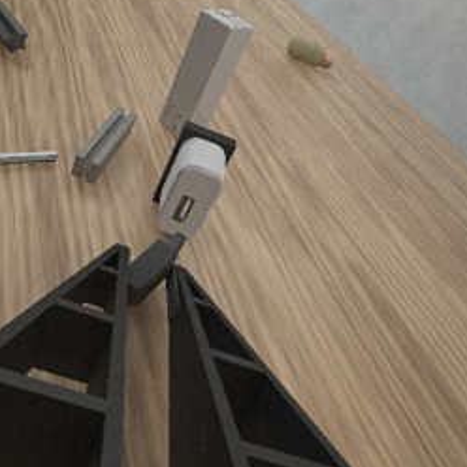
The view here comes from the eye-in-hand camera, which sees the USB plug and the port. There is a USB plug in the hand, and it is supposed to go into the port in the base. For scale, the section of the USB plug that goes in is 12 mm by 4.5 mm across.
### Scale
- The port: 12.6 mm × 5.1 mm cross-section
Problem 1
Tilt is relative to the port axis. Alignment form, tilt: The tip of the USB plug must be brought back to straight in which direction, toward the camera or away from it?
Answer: The tip must be brought back 6° toward the camera.
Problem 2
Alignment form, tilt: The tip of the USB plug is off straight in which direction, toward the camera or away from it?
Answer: The tip is off straight by 6° away from the camera.
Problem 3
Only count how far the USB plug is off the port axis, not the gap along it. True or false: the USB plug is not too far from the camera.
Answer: False
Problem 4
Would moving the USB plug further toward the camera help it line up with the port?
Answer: Yes
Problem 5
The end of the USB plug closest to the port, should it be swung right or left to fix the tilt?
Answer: It should be swung left.
